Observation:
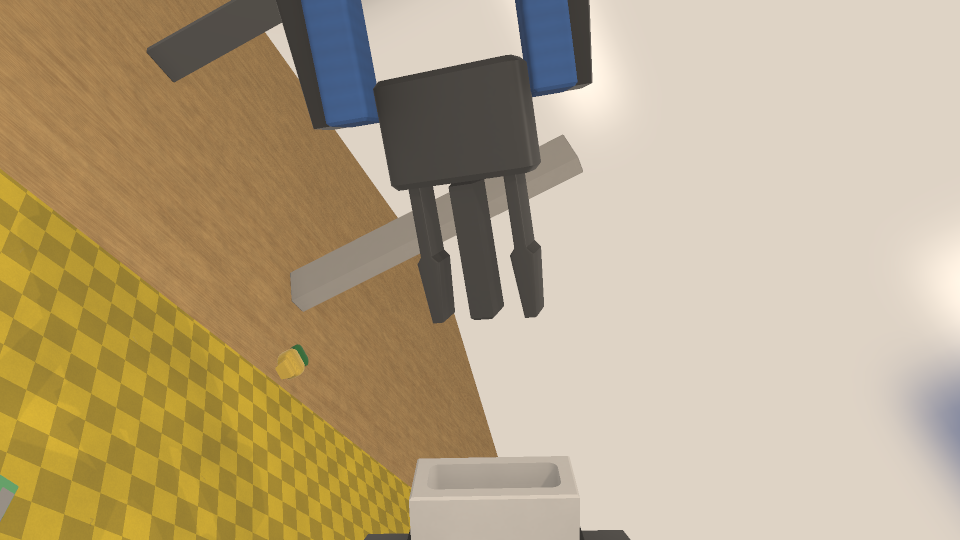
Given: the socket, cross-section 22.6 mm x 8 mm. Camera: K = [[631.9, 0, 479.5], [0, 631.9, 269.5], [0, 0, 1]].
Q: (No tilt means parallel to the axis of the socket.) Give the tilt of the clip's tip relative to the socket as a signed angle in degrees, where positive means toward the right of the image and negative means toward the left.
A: +7.7°

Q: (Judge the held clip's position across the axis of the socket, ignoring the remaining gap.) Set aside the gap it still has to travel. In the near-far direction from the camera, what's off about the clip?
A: It's too far from the camera.

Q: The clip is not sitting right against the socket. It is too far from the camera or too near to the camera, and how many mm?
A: Too far from the camera, by 8.2 mm.

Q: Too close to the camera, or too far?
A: Too far.
